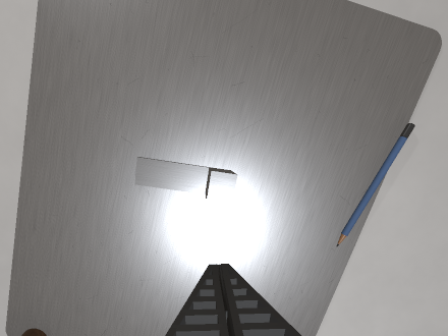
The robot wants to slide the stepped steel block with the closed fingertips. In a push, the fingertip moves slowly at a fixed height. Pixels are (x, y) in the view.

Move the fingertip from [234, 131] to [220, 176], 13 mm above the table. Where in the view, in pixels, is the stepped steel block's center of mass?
[201, 181]

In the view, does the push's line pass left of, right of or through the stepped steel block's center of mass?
Right of it

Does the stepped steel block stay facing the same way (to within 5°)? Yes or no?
No
